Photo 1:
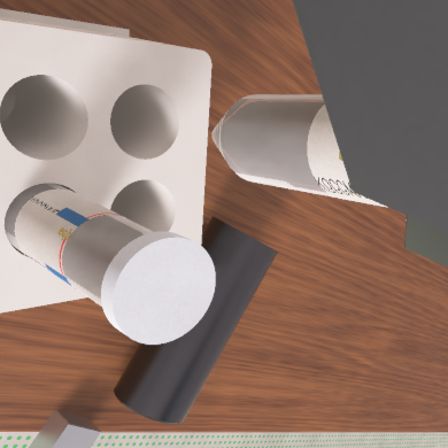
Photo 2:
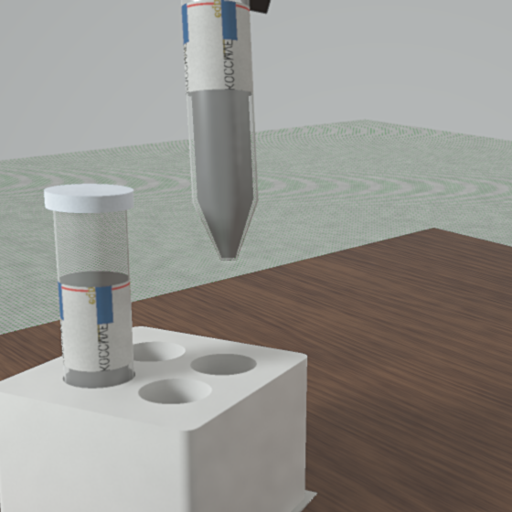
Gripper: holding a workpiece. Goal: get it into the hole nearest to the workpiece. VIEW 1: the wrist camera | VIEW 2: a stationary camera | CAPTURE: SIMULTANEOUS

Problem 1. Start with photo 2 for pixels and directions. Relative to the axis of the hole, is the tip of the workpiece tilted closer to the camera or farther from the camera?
Closer

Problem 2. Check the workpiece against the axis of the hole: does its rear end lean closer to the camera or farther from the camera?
Farther

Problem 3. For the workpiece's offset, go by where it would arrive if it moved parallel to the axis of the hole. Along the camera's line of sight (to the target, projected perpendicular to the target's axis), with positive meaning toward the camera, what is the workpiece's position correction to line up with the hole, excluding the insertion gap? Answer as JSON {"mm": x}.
{"mm": 2.2}

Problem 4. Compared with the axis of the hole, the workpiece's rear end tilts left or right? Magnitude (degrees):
2.4° left

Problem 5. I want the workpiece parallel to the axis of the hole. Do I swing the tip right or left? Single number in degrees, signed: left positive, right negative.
2.4
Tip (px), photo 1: [220, 135]
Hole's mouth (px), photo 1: [146, 122]
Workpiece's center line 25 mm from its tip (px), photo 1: [265, 139]
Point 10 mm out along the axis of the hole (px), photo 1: [162, 127]
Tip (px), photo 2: [228, 260]
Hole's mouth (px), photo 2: [223, 364]
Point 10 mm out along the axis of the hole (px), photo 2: [223, 339]
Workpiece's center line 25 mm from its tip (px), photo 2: [225, 193]
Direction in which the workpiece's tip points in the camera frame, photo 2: [0.03, 0.99, 0.13]
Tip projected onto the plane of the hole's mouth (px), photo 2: [229, 362]
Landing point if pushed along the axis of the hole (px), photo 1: [148, 113]
